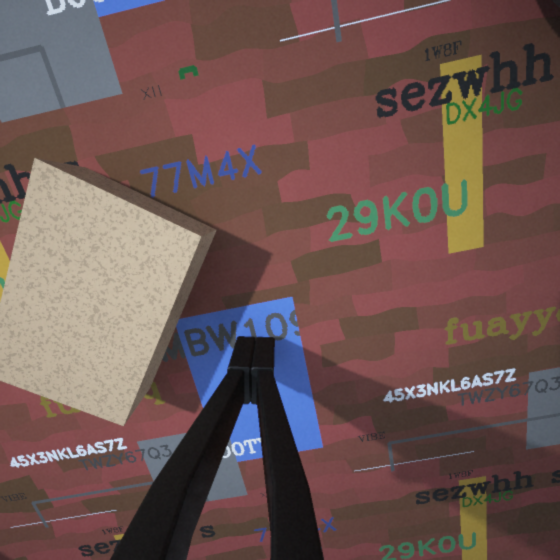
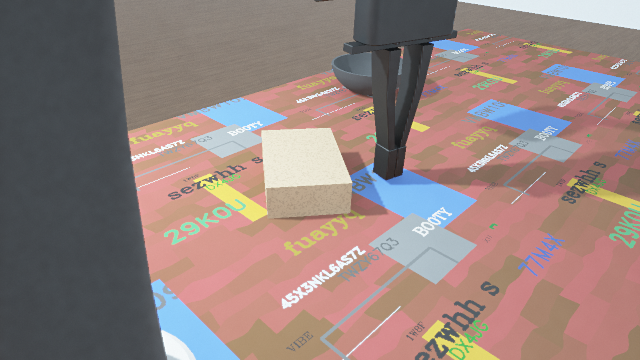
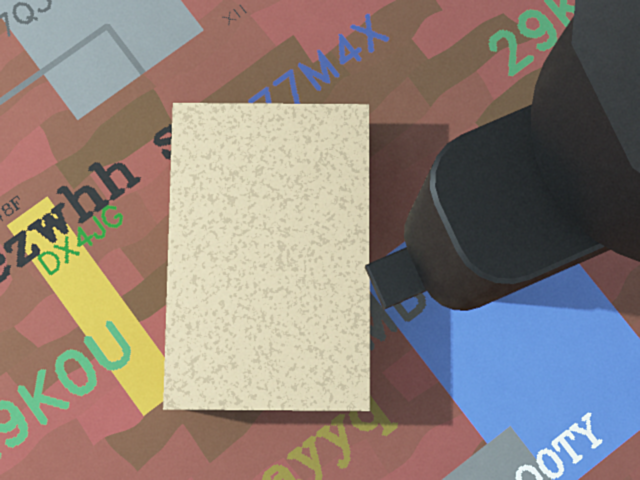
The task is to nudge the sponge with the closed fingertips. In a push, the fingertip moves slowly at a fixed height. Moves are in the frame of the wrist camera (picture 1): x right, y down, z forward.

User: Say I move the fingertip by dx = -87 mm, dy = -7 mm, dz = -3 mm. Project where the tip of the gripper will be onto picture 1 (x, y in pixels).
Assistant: (95, 339)

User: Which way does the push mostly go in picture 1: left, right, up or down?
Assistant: left

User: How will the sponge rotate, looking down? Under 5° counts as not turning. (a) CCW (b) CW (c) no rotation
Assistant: b

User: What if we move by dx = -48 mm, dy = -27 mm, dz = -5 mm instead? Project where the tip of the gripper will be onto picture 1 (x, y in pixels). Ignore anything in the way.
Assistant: (164, 303)

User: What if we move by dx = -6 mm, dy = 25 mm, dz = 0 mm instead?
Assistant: (245, 397)
